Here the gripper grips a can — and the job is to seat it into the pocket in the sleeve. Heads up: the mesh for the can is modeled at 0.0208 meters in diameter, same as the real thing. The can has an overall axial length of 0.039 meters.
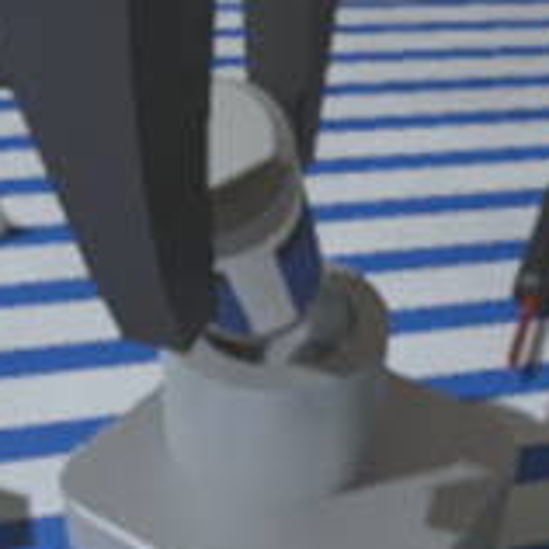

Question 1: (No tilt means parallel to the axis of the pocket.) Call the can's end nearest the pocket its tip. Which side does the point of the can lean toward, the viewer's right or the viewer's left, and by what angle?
The viewer's right, 9°
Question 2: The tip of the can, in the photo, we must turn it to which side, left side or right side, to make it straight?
left
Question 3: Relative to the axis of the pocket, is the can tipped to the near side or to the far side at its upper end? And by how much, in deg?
Near side, 32 deg
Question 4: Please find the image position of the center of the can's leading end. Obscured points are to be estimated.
(258, 282)
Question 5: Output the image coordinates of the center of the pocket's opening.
(275, 314)
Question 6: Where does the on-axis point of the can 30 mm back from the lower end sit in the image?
(215, 185)
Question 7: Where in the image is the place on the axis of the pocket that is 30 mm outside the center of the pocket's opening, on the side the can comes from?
(277, 134)
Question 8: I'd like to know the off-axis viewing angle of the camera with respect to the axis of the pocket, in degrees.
53 deg
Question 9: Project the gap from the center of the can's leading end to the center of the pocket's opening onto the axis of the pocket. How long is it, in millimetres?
5.7 mm
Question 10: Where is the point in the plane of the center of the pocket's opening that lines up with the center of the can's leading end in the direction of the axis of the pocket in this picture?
(258, 312)
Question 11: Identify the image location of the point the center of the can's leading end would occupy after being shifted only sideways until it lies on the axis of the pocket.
(275, 284)
